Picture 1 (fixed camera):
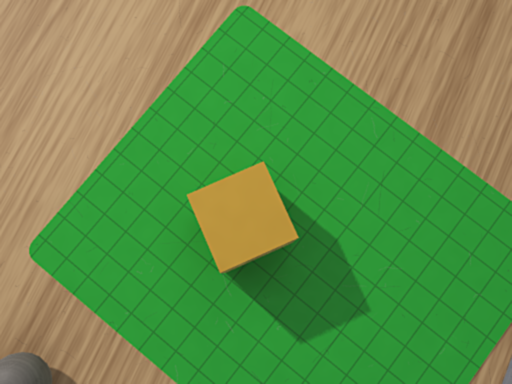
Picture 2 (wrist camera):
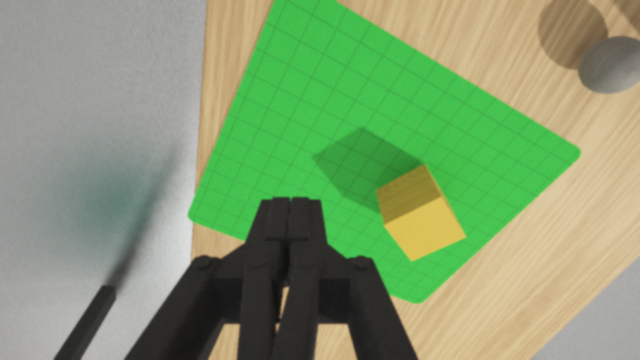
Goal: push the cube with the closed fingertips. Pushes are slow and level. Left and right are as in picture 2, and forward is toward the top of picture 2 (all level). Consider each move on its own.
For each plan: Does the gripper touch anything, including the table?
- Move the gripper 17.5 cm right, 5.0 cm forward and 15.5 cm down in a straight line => No.
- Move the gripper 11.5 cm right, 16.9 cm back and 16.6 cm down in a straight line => Yes.
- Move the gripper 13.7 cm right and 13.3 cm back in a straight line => No.
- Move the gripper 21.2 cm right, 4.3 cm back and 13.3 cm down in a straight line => No.
